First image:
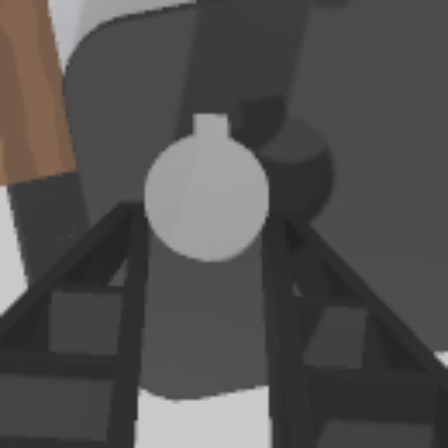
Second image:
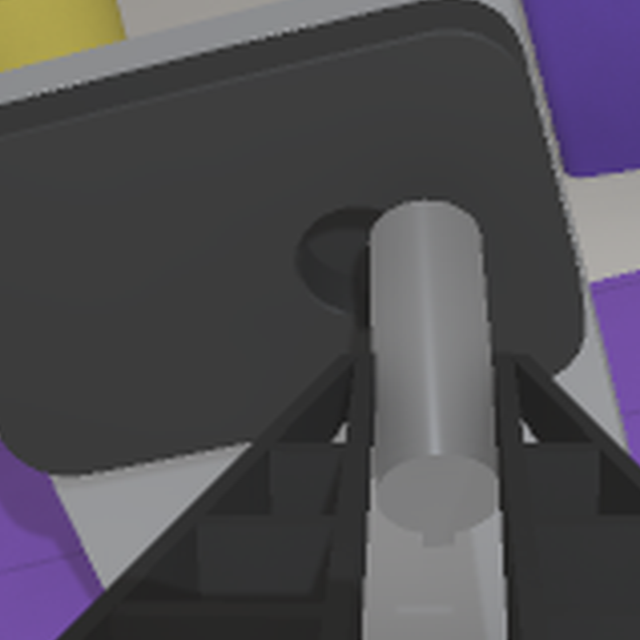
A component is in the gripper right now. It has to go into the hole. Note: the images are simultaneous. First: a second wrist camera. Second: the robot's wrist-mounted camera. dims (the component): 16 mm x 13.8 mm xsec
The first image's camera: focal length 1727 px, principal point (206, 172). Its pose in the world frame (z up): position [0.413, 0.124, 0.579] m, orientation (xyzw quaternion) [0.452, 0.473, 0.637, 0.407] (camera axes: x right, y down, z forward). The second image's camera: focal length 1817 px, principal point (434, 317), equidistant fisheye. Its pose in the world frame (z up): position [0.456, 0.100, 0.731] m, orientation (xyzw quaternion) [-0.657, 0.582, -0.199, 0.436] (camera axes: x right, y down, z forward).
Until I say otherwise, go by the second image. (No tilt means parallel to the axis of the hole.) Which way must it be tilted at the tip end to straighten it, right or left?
right
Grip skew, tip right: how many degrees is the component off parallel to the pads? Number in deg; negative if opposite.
-2.5
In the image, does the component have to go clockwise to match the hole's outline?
No.
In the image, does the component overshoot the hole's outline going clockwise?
Yes.
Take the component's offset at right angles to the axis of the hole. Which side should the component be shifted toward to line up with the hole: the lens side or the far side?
the far side
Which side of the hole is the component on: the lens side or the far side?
the lens side
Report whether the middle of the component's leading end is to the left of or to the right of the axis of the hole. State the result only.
right
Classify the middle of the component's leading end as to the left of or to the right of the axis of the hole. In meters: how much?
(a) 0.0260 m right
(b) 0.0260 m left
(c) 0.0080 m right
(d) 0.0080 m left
c
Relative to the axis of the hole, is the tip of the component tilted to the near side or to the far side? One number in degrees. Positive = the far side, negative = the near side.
-11.4
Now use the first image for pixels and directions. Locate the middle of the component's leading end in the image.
(212, 210)
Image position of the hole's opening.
(275, 173)
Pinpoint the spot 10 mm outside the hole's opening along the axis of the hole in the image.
(279, 185)
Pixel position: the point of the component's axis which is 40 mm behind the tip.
(206, 196)
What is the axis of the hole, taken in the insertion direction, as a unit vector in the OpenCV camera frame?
[-0.01, -0.14, 0.99]
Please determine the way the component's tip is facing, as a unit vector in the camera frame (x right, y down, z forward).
[0.02, 0.06, 1.00]
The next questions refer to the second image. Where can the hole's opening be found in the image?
(359, 263)
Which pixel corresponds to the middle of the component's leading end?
(425, 241)
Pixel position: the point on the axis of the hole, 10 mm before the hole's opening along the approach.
(356, 307)
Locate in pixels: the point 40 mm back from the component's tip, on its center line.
(439, 494)
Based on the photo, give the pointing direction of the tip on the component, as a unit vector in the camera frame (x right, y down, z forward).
[-0.04, -0.71, 0.70]
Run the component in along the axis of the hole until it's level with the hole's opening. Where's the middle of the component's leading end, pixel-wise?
(425, 229)
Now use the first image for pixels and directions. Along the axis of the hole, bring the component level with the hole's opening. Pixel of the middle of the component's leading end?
(211, 206)
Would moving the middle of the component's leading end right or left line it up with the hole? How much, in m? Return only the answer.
right, 0.0085 m
